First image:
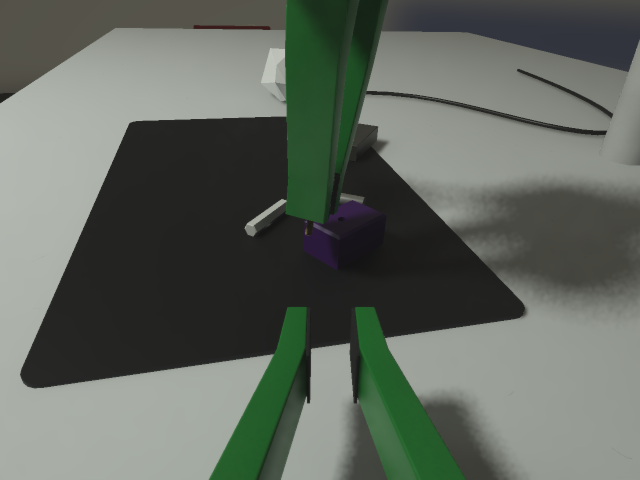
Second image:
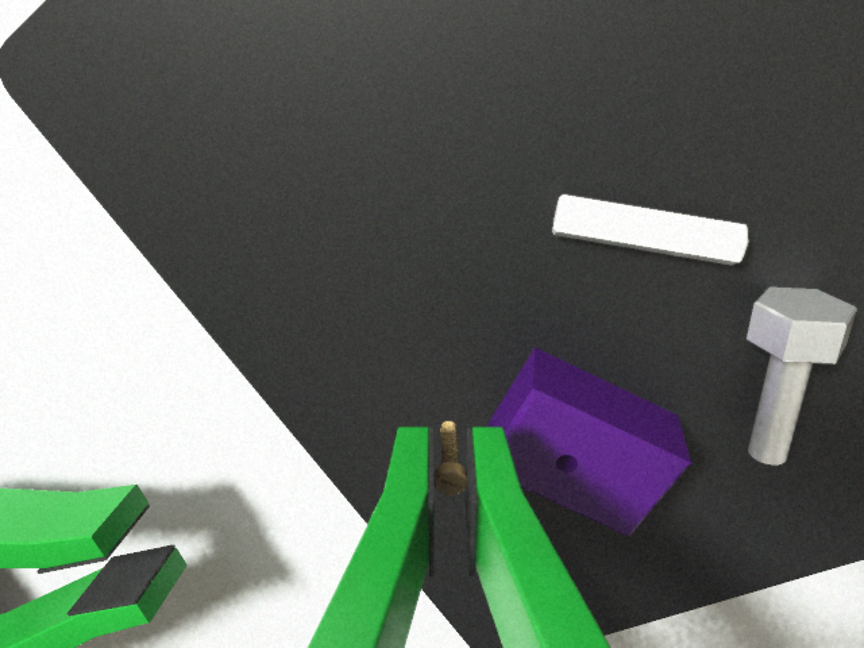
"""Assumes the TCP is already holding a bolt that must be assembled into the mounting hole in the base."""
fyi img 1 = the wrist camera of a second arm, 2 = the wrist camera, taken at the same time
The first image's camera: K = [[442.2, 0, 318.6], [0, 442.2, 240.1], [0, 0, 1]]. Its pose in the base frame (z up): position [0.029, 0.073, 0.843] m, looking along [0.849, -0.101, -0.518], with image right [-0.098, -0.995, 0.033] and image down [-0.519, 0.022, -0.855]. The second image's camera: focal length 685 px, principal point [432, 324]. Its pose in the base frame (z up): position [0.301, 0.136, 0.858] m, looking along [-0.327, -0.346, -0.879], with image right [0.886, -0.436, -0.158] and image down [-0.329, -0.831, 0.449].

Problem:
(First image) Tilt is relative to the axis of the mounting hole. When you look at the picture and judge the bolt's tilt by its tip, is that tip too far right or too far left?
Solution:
The tip is too far left.

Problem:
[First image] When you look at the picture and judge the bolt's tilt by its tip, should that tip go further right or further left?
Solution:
The tip should go further right.

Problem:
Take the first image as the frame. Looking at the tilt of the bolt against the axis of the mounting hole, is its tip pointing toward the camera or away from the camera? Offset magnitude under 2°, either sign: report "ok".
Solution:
toward

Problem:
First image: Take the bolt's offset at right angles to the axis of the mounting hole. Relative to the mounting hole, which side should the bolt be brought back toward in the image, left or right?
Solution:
Right

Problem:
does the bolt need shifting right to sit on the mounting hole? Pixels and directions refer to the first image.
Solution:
yes

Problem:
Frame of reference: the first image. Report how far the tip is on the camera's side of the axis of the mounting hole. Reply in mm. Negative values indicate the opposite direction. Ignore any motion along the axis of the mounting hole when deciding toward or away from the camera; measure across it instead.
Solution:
25

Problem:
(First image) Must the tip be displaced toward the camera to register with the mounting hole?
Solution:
no
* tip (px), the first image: [308, 234]
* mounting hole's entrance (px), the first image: [342, 219]
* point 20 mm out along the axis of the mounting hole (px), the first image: [344, 188]
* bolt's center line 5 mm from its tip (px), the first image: [309, 226]
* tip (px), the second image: [448, 426]
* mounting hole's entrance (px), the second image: [566, 463]
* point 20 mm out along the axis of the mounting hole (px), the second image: [568, 519]
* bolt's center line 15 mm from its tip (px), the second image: [450, 468]
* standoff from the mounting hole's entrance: 3 mm
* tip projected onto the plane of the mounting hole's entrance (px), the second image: [450, 420]
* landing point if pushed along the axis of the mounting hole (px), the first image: [308, 238]

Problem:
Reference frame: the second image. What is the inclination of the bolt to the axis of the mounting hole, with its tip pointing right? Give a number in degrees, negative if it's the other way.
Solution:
-9

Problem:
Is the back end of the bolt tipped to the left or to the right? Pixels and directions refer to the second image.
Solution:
right
